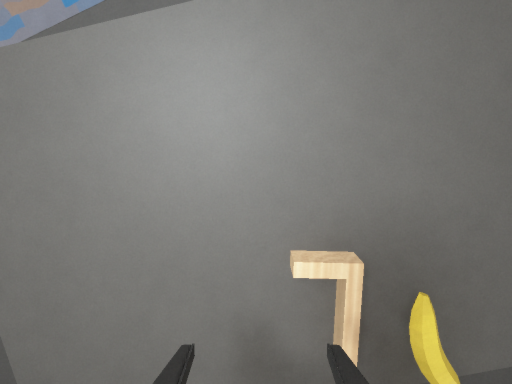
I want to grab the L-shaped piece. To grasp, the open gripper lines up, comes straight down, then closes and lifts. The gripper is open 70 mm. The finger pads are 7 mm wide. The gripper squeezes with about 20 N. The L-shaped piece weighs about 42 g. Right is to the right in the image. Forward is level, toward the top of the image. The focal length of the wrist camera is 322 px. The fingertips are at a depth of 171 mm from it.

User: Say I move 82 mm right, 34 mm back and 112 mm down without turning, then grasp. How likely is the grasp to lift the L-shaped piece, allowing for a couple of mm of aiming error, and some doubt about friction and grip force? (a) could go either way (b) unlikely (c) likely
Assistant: a
